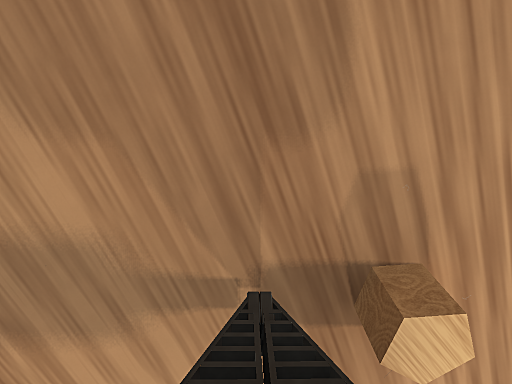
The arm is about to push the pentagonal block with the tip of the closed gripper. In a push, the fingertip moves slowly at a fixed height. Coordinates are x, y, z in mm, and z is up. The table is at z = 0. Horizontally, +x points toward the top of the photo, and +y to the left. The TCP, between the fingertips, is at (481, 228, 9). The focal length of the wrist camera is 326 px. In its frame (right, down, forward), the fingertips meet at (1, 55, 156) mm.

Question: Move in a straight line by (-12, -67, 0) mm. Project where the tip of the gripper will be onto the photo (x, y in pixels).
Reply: (393, 322)

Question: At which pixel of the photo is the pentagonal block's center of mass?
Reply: (409, 318)

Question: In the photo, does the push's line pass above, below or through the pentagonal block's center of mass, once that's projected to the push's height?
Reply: Below it

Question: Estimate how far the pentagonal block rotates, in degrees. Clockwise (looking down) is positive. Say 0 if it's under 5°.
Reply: -21
